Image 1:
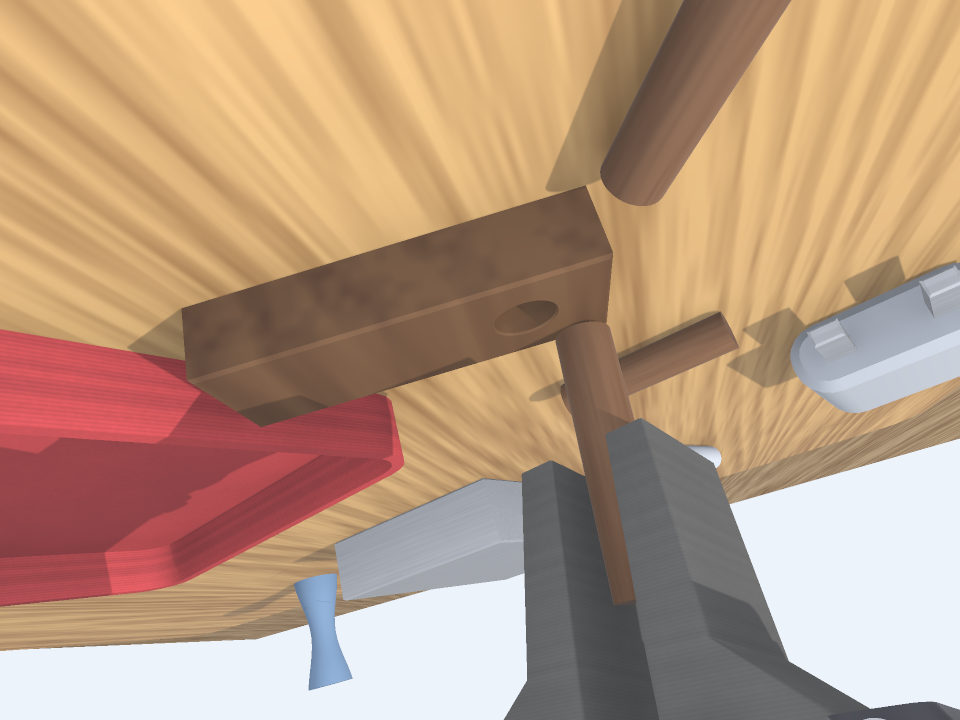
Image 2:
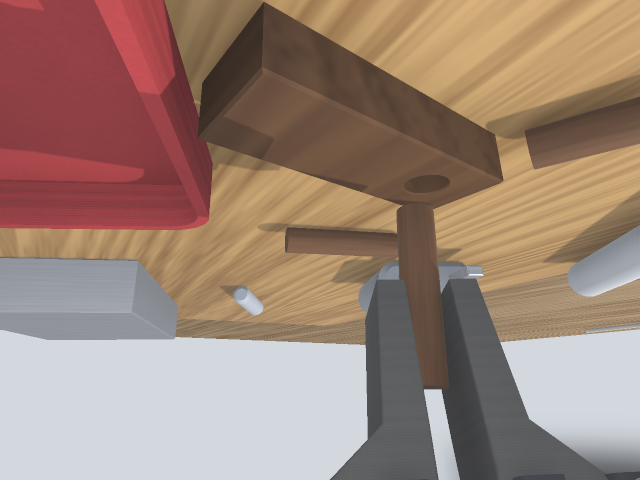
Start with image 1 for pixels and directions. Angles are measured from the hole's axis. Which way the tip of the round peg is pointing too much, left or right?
It points too much to the right.
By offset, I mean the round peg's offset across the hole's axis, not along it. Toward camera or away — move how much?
11 mm toward the camera.
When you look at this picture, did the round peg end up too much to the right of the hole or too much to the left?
right
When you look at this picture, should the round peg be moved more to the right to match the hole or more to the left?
left
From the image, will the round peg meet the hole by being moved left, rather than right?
Yes
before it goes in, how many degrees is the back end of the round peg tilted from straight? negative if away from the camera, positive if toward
+3°
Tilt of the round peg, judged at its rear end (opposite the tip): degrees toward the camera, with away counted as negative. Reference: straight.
3°
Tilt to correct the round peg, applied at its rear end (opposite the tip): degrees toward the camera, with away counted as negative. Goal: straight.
-3°
